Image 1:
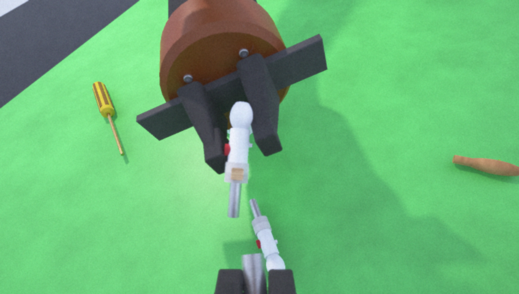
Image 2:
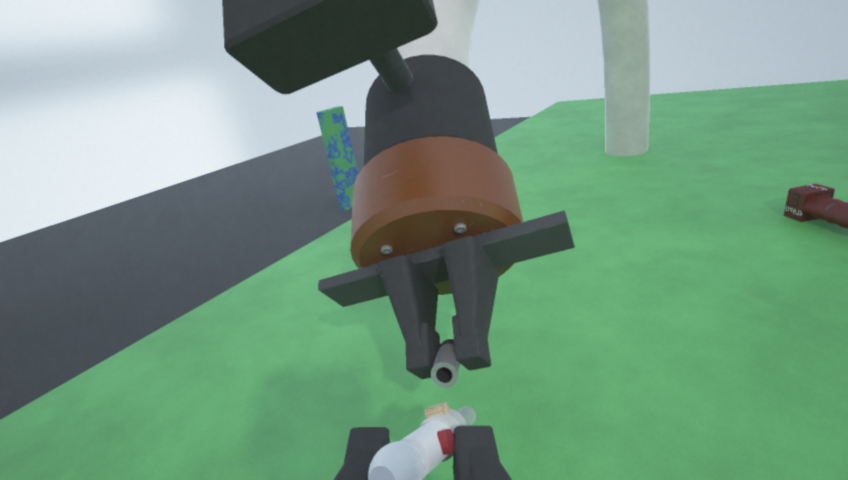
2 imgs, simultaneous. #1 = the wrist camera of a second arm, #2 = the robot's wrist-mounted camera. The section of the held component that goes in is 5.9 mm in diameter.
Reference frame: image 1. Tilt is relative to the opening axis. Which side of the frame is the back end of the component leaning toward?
Right

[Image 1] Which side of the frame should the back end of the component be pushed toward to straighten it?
Left

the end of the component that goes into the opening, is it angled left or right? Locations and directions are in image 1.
left

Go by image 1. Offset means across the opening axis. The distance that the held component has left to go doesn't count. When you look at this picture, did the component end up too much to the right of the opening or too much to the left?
left

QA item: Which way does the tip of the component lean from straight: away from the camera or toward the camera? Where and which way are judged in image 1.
The tip leans 19.4° away from the camera.

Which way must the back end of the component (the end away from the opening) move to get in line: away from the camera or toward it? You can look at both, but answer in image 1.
Away from the camera

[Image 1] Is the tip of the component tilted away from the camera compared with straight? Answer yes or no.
yes

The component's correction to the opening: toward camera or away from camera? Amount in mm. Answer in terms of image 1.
Toward camera, 7.6 mm.

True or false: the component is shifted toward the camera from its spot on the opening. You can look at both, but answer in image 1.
False

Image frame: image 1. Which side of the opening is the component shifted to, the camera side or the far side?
The far side, 7.6 mm.
